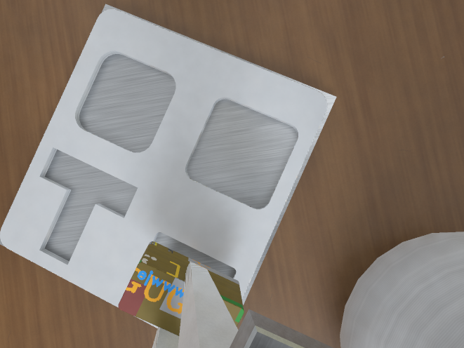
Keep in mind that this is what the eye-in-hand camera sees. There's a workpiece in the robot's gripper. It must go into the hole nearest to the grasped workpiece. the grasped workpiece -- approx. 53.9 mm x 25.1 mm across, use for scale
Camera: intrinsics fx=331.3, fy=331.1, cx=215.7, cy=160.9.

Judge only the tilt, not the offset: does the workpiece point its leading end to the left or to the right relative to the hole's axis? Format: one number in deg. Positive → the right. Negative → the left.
-7
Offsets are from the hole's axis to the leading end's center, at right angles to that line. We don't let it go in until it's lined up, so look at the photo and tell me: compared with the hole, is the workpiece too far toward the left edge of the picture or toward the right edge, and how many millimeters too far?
Toward the right edge, 3.5 mm
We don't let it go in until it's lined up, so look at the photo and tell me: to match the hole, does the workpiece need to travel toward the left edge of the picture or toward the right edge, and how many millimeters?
Toward the left edge, 3.5 mm
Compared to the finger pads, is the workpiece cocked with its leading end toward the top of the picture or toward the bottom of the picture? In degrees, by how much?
5° up
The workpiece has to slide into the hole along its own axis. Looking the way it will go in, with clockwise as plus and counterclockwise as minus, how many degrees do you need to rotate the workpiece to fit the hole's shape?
-2°
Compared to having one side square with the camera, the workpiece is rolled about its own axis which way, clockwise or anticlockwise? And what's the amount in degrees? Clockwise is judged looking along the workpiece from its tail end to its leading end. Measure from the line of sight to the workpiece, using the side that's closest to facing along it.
17° clockwise
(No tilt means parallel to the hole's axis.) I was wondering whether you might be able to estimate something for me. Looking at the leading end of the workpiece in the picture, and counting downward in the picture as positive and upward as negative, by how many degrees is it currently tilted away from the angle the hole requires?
-10°
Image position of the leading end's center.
(185, 280)
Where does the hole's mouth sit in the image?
(188, 269)
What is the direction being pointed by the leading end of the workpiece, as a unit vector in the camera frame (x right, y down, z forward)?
[-0.01, -0.11, 0.99]
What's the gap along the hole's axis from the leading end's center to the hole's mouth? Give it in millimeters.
24.4 mm
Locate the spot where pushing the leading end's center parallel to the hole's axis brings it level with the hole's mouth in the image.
(193, 269)
